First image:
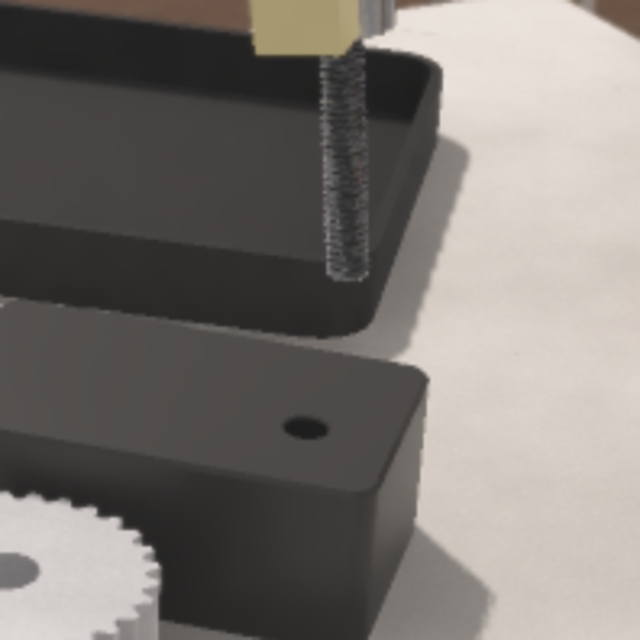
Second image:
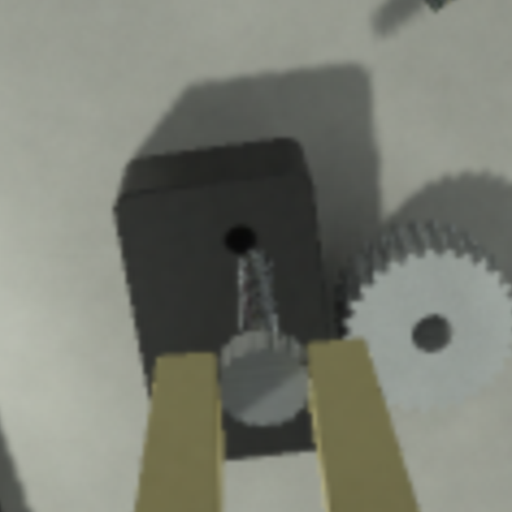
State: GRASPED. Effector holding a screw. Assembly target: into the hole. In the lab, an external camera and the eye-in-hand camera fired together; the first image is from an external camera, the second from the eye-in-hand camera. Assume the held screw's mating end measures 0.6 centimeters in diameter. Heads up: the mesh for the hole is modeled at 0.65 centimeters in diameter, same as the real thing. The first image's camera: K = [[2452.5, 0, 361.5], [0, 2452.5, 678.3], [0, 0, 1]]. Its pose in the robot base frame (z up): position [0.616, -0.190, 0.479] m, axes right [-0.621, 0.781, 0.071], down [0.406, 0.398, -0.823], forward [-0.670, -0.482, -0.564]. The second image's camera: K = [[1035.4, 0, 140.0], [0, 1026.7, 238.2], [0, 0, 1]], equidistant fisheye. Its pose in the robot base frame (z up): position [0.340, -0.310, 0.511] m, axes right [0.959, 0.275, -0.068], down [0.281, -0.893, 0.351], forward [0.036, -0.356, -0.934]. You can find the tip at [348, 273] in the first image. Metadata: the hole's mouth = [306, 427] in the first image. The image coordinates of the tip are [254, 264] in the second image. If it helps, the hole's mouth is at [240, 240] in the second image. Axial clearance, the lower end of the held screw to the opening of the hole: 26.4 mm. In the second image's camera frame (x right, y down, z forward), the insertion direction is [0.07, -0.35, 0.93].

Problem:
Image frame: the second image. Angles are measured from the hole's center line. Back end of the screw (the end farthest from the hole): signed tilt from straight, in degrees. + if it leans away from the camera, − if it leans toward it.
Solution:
6°
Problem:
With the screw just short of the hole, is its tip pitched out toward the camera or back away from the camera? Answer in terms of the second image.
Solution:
Out toward the camera
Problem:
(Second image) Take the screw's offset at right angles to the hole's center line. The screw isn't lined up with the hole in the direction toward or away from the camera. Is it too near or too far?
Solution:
Too near
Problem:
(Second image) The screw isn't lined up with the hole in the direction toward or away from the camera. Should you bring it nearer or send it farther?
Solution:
Farther
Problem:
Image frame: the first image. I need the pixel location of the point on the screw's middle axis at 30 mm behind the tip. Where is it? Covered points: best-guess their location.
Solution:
[342, 59]
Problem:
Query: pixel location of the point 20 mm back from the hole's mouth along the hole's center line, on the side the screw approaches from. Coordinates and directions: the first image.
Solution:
[314, 301]
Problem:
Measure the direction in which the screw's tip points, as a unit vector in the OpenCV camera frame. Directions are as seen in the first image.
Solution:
[0.02, 0.84, 0.54]
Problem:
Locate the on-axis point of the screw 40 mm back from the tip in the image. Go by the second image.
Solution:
[263, 386]
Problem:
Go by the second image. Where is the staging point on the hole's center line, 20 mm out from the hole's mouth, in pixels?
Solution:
[243, 277]
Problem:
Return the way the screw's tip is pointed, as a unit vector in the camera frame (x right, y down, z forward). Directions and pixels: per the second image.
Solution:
[0.06, -0.44, 0.90]
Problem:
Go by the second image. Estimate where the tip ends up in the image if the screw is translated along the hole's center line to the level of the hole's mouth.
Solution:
[250, 217]
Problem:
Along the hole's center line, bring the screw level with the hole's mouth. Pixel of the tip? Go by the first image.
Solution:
[335, 441]
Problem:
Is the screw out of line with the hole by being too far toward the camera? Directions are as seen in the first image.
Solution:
Yes
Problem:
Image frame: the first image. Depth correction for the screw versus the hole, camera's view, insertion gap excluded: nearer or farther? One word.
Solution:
farther
